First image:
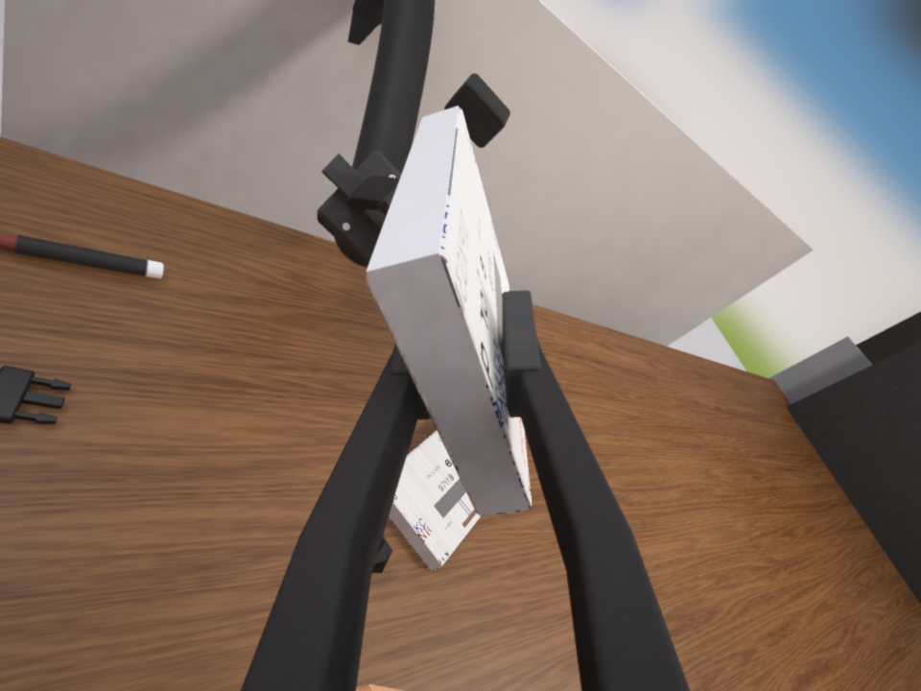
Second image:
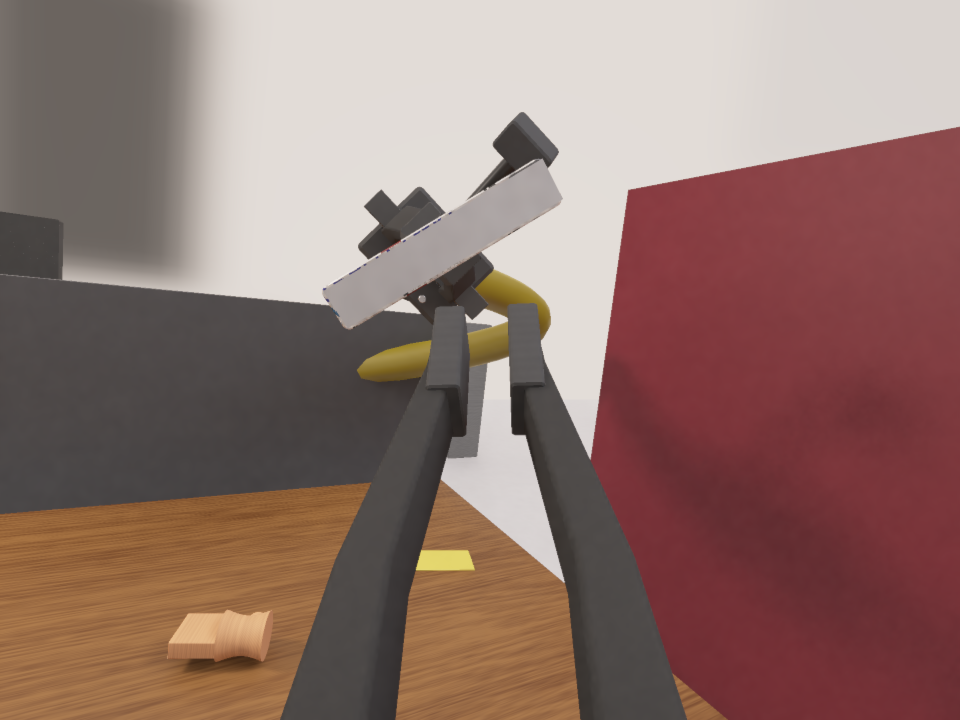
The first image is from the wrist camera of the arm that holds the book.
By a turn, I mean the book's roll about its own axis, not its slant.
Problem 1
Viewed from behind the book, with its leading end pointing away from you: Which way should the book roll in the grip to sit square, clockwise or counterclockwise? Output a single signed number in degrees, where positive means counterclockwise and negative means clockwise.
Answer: -13

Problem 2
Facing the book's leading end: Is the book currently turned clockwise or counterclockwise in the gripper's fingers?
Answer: Clockwise

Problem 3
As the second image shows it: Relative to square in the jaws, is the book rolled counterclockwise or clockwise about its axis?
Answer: Clockwise
